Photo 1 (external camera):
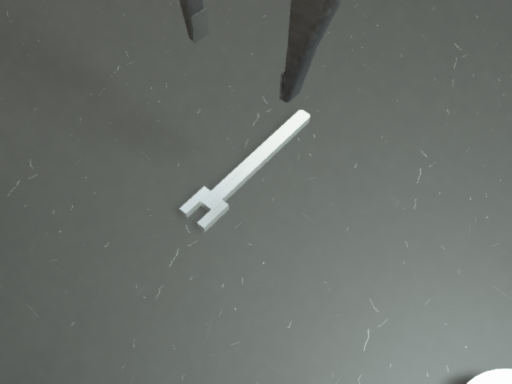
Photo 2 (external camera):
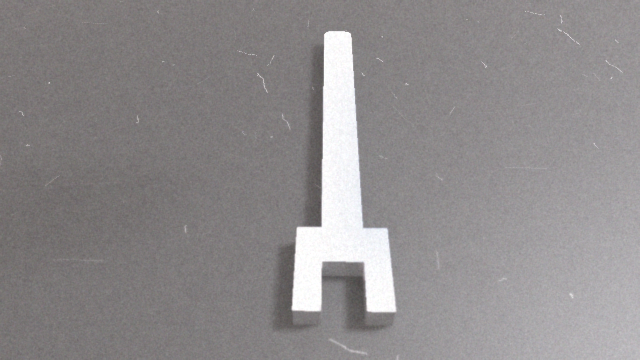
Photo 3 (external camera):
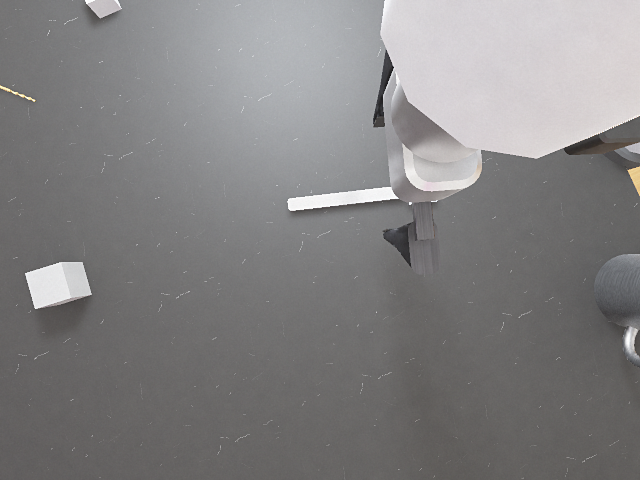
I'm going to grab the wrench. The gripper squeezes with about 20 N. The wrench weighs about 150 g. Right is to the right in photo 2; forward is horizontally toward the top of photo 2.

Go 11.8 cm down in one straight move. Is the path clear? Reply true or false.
true
